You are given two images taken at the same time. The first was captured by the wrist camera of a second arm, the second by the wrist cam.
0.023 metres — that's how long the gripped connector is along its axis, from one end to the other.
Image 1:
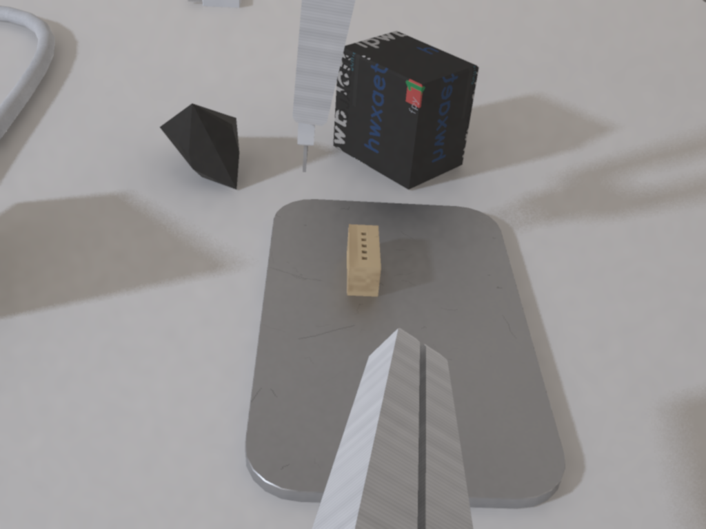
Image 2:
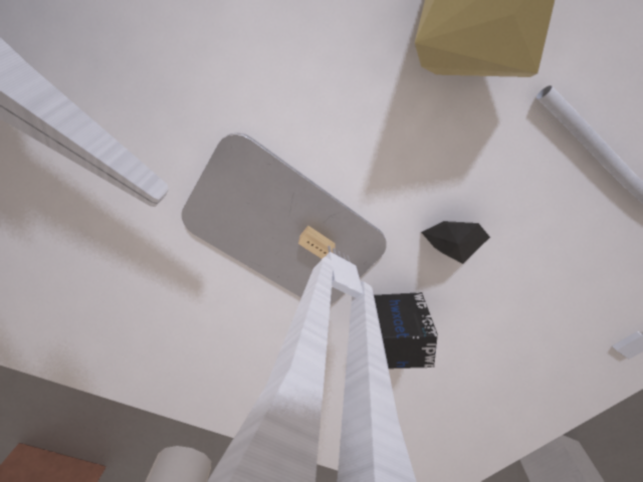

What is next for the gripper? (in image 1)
Swing the gripped connector's tail end 10 deg towards the camera, pivoting on its leading end. Move the gripped connector 15.1 mm right and 1.7 mm towards the camera. Then guide it straight in.
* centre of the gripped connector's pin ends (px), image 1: [305, 163]
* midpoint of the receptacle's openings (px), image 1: [364, 245]
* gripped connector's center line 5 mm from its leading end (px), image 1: [306, 142]
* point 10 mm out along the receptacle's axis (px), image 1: [367, 210]
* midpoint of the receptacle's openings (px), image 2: [316, 247]
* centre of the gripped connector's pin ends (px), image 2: [338, 251]
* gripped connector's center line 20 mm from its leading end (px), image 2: [345, 284]
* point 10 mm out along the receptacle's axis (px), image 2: [315, 258]
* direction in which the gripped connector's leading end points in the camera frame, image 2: [-0.09, -0.59, 0.80]
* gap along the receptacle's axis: 20.4 mm
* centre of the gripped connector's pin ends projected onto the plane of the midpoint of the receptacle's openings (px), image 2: [338, 229]
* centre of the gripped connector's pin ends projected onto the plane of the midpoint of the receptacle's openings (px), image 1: [302, 237]
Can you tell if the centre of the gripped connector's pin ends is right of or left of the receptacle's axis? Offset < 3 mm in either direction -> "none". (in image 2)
right
